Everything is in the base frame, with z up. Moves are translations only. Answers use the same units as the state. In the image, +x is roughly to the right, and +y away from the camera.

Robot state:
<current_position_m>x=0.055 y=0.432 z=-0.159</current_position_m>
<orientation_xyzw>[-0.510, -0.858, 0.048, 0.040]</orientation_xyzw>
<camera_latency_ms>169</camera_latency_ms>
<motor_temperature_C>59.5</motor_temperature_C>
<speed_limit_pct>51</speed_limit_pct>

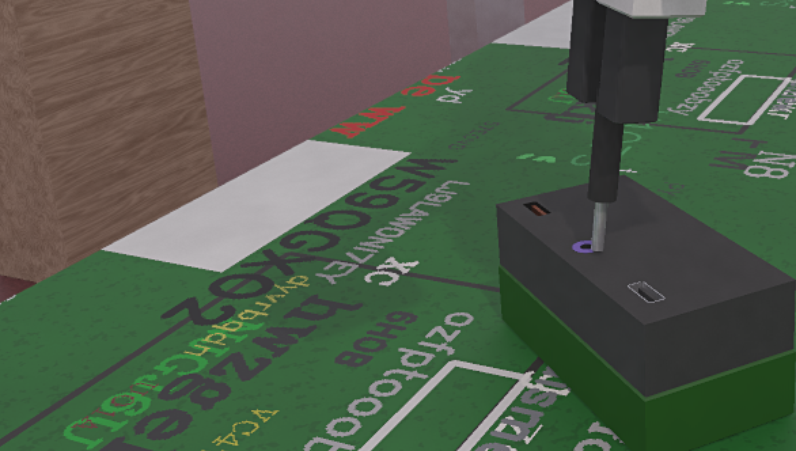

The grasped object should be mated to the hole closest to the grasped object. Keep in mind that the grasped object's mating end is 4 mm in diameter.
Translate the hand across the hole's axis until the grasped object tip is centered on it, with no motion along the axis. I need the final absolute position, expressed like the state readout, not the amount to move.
x=0.051 y=0.438 z=-0.159

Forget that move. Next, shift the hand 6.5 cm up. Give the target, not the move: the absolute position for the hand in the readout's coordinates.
x=0.055 y=0.432 z=-0.094
